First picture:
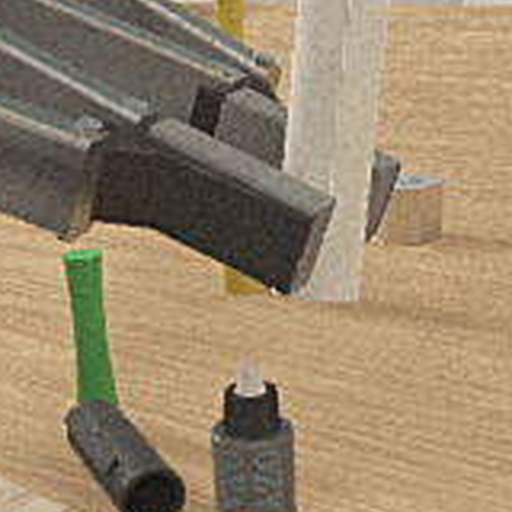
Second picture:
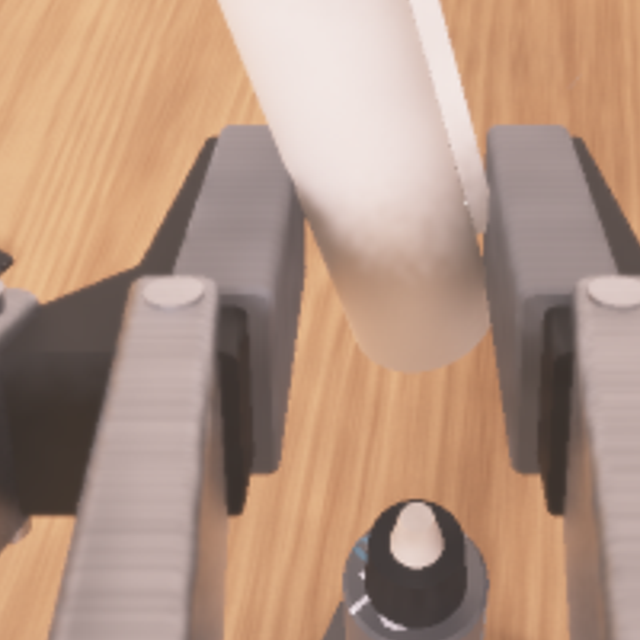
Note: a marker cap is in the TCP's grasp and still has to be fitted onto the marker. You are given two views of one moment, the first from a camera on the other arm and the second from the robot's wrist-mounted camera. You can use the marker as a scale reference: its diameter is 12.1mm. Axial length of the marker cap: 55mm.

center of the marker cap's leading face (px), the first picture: [314, 296]
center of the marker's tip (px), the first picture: [249, 365]
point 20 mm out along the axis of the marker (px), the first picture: [244, 268]
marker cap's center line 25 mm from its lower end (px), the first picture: [328, 158]
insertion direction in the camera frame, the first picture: [0.08, 0.88, 0.46]
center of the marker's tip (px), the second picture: [417, 517]
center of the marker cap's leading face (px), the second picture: [423, 314]
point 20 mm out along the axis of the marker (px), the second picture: [419, 411]
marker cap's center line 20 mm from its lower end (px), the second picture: [380, 188]
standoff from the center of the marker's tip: 16.3 mm
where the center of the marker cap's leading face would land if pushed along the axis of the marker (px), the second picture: [421, 401]
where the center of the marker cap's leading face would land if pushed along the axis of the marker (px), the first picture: [316, 377]
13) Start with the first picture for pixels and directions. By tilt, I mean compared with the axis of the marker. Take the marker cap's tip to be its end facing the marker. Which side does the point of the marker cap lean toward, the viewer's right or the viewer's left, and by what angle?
The viewer's left, 7°
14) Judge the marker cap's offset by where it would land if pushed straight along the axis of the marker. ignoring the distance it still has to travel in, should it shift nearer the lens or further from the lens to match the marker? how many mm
further from the lens, 7.7 mm
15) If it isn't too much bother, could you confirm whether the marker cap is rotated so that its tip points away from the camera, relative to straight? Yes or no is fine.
No
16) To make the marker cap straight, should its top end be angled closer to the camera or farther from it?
It should be angled closer to the camera.
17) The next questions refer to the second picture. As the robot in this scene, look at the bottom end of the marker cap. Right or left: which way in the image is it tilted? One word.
right
